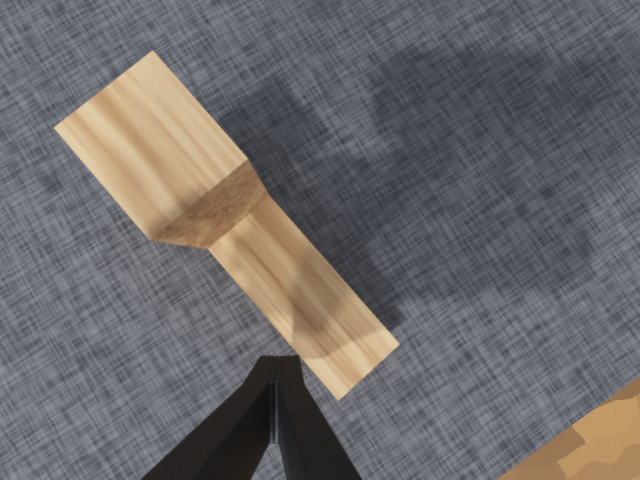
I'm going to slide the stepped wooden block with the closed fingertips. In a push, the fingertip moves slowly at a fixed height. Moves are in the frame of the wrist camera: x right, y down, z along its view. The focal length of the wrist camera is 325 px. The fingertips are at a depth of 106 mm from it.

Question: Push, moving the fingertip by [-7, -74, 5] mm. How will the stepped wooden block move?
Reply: It slides, and turns counterclockwise by about 10° (seen from above).
